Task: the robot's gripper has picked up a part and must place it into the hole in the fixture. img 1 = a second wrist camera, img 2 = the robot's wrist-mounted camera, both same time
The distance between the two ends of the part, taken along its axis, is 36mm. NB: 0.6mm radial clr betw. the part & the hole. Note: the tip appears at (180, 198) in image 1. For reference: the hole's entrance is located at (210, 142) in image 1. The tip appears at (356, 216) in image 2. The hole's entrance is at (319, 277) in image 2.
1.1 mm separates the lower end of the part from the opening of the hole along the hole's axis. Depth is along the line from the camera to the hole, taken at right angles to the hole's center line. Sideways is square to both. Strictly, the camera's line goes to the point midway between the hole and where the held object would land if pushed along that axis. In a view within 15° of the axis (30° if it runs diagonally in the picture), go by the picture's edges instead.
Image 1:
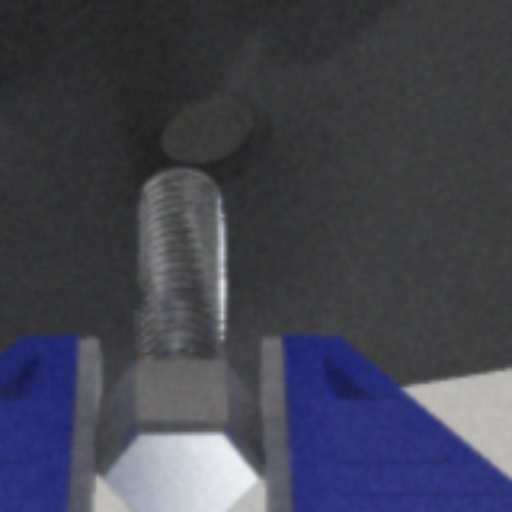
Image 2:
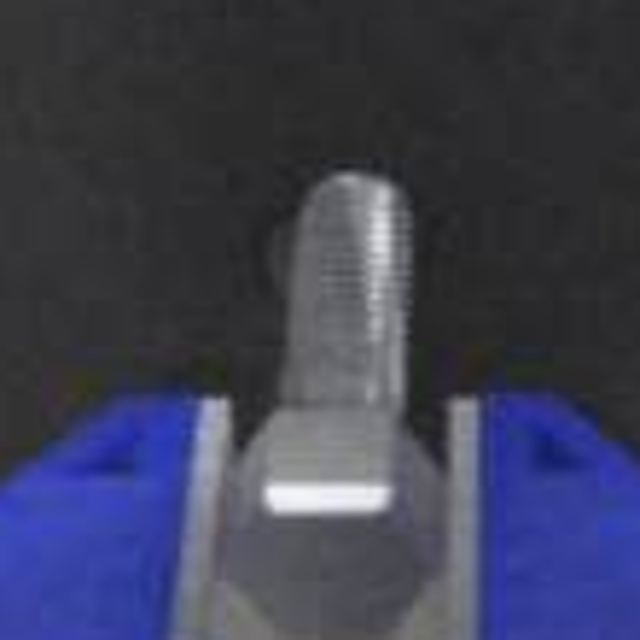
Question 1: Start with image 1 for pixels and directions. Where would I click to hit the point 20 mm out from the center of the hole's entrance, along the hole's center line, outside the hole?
(262, 307)
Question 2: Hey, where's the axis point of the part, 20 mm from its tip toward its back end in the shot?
(180, 344)
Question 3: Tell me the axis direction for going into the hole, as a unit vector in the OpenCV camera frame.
[-0.20, -0.84, 0.50]
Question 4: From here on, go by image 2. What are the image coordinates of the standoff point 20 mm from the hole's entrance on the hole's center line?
(235, 423)
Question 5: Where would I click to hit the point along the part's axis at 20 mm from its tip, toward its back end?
(342, 403)
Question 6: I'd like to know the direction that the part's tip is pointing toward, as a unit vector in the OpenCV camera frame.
[-0.02, -0.55, 0.83]
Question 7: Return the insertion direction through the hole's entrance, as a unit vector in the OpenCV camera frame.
[0.20, -0.41, 0.89]
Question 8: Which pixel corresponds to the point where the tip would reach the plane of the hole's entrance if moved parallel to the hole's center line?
(360, 209)
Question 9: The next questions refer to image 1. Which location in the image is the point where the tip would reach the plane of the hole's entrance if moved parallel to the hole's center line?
(177, 190)
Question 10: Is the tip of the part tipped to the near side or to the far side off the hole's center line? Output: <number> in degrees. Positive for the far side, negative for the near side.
12
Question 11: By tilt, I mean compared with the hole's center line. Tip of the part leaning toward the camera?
No
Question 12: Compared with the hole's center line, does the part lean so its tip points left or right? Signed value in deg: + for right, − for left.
10
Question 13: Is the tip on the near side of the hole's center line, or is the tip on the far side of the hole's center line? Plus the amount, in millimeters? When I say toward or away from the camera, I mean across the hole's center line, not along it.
far side, 5.0 mm
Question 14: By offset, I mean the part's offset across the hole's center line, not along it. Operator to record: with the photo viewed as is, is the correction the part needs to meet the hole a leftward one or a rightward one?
Rightward
